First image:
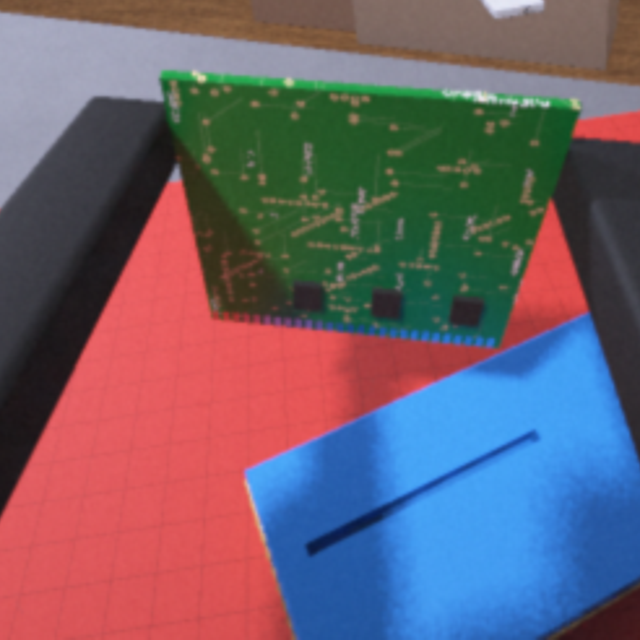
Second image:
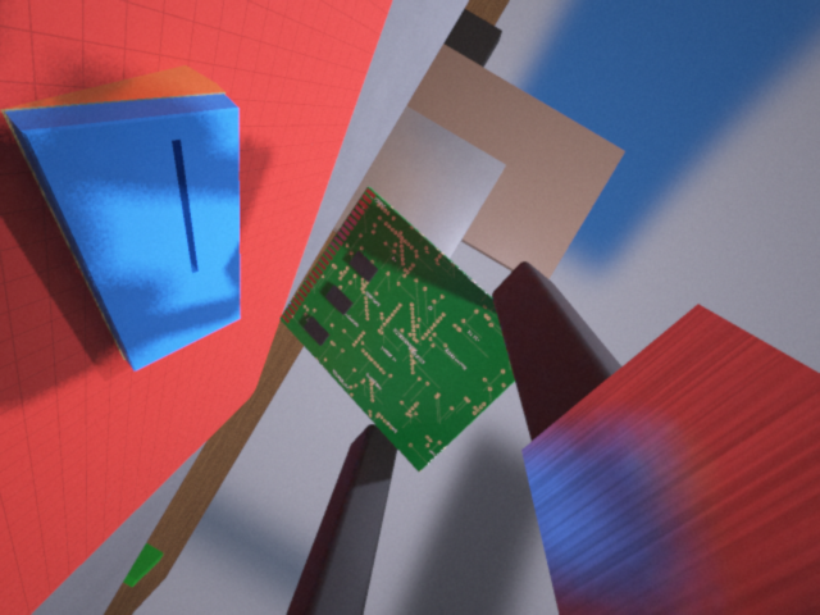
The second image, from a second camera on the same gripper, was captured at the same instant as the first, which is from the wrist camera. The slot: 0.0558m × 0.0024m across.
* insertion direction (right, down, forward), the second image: [-0.70, -0.68, 0.21]
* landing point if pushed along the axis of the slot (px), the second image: [245, 180]
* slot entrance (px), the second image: [187, 217]
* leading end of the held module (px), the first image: [353, 330]
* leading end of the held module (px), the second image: [321, 257]
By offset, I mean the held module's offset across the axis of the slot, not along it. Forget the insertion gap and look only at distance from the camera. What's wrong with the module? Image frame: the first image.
Too far from the camera.
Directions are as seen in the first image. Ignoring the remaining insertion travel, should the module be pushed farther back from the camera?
No.
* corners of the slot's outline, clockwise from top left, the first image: [304, 544], [534, 428], [541, 439], [309, 557]
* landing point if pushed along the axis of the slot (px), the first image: [349, 412]
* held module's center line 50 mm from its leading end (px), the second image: [431, 367]
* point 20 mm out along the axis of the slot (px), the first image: [437, 457]
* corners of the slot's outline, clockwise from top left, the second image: [171, 140], [180, 139], [198, 271], [192, 273]
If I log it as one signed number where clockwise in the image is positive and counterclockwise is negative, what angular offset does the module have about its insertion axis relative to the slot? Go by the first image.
29°
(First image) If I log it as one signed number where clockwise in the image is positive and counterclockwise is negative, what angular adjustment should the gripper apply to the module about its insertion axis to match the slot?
-29°
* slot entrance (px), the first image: [428, 489]
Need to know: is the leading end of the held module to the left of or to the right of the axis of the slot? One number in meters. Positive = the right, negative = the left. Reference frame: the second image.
+0.0223
